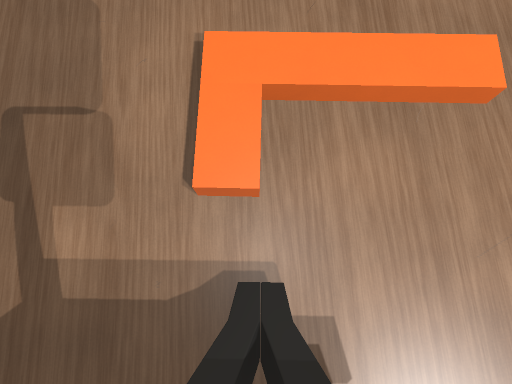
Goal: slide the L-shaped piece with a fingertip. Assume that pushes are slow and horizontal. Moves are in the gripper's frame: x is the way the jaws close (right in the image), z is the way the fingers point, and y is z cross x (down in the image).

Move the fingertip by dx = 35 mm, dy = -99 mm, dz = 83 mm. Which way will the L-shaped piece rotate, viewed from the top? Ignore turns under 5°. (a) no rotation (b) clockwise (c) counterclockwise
a
